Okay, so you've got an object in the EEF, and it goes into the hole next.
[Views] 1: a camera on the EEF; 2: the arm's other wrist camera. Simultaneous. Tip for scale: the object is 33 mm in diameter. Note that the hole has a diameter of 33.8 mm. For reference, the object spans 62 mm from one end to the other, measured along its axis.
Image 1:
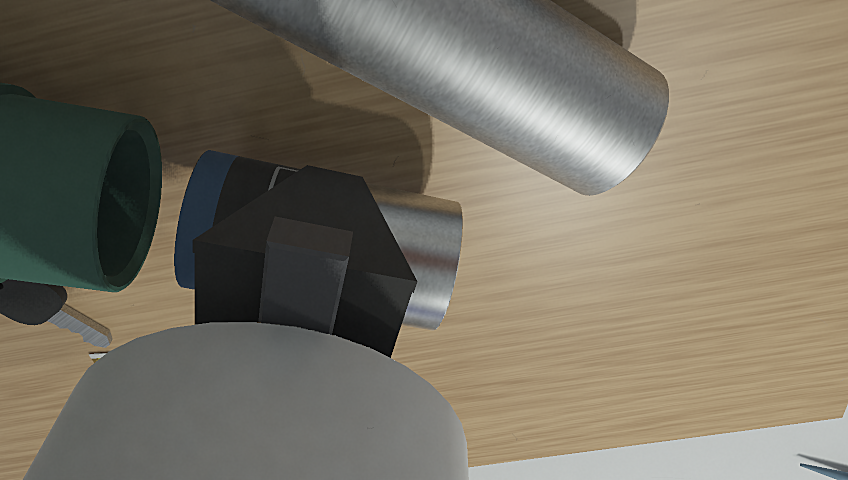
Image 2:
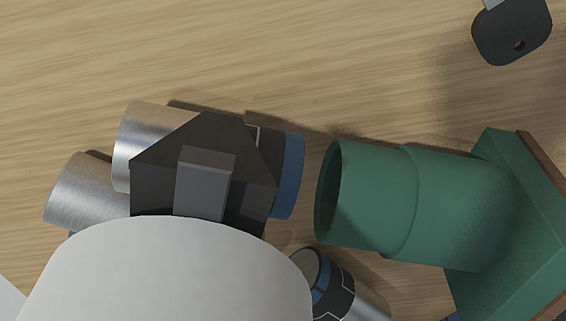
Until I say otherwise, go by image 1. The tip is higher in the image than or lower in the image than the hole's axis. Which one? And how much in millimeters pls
lower, 1.0 mm

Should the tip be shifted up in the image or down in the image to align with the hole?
up

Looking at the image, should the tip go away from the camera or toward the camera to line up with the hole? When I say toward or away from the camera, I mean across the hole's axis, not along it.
toward

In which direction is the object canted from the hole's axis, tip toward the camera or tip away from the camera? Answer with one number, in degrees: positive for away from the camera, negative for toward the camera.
0

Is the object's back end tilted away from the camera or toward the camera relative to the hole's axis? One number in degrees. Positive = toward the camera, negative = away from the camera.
0

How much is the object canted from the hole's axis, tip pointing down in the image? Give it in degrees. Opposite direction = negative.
-3

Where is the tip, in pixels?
[196, 218]

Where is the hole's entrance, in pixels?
[133, 204]

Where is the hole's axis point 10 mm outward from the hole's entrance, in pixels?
[178, 211]

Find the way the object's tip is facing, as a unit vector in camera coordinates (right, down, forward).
[-0.97, -0.19, -0.16]

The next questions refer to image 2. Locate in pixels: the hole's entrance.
[326, 189]

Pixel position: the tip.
[293, 177]

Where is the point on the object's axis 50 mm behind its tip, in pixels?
[158, 151]

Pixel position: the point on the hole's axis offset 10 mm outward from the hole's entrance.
[301, 185]

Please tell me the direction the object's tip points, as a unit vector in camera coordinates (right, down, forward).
[0.97, 0.19, 0.16]

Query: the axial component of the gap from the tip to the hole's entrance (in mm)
13.5 mm

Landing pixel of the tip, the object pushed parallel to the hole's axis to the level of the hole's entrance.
[328, 183]

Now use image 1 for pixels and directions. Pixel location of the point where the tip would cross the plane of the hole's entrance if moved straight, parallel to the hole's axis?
[136, 209]

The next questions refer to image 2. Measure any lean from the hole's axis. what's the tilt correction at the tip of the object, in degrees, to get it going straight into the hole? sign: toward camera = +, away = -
+2°

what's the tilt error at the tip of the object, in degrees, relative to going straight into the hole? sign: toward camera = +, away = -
-2°
